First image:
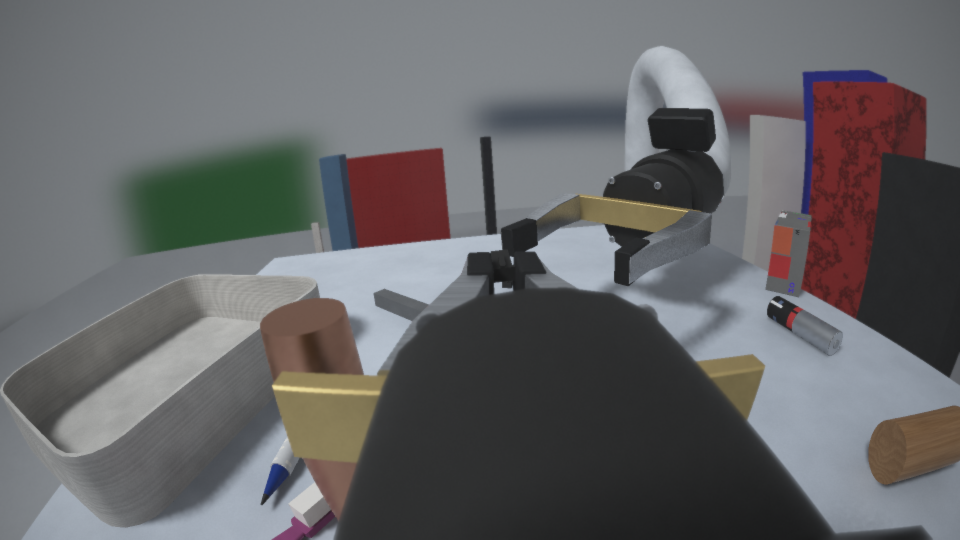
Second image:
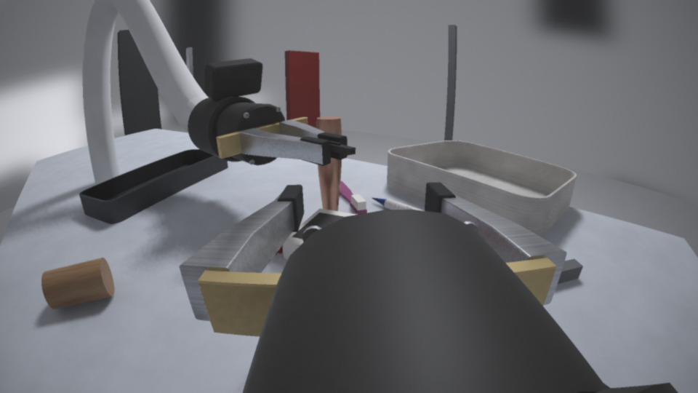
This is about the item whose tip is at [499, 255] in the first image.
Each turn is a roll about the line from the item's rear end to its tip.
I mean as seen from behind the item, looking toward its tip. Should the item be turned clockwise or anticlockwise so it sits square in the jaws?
clockwise
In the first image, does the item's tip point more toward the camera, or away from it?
away
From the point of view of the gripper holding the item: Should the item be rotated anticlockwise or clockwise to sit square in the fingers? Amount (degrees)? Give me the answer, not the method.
6 degrees clockwise
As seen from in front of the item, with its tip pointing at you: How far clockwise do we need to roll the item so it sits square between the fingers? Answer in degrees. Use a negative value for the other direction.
-6
